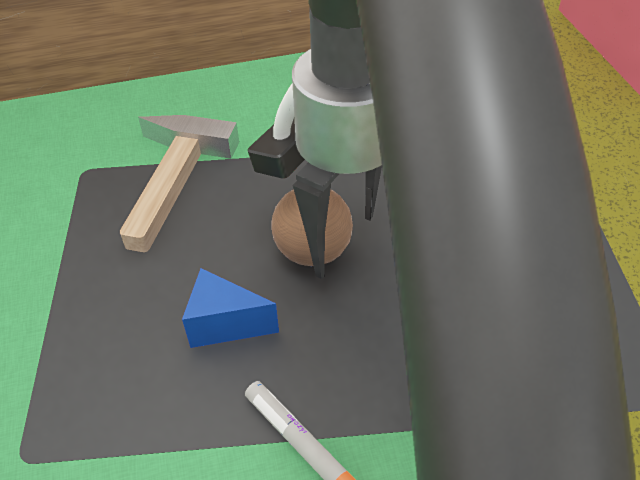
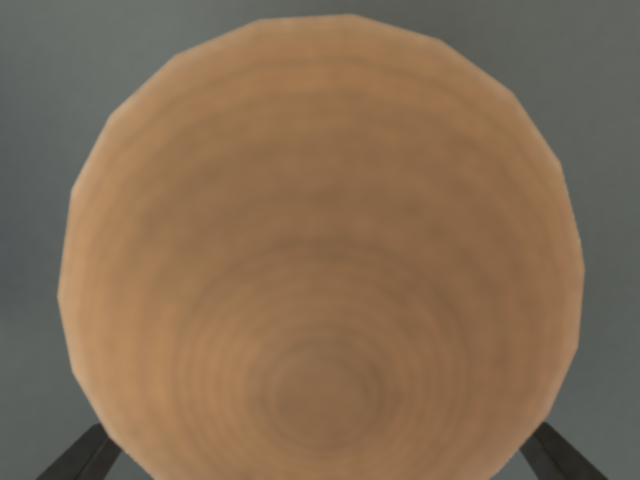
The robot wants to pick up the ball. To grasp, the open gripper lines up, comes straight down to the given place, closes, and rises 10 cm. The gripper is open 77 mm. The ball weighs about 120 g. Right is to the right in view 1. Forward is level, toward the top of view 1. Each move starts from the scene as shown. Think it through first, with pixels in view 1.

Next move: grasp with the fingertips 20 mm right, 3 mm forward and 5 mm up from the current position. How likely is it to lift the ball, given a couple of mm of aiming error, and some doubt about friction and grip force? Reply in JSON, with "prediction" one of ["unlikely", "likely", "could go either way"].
Open fingertips: (345, 268) and (389, 213)
Their height above the table: 34 mm
Way in: clear.
Between the pads: nothing. They close 11 mm to the side of it.
Answer: {"prediction": "unlikely"}

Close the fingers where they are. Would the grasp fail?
Open fingertips: (321, 275) and (367, 219)
Their height above the table: 29 mm
Way in: clear.
The fingers overlap it by 22 mm from their tips.
They only catch its edge, so the first finger pushes it aside.
Answer: Yes.

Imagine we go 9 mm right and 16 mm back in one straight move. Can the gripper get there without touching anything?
Path of the gripper's tip: (345, 246) to (356, 260)
Height above the table: 29 mm to 29 mm
Nothing is in the way.
Answer: Yes.

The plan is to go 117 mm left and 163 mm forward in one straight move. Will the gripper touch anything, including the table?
Path of the gripper's tip: (345, 246) to (230, 131)
Height above the table: 29 mm to 29 mm
After 18 mm, a finger hits the ball at (306, 254).
Answer: Yes

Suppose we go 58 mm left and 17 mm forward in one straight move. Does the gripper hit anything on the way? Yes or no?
Path of the gripper's tip: (345, 246) to (281, 233)
Height above the table: 29 mm to 29 mm
After 18 mm, a finger hits the ball at (346, 208).
Answer: Yes
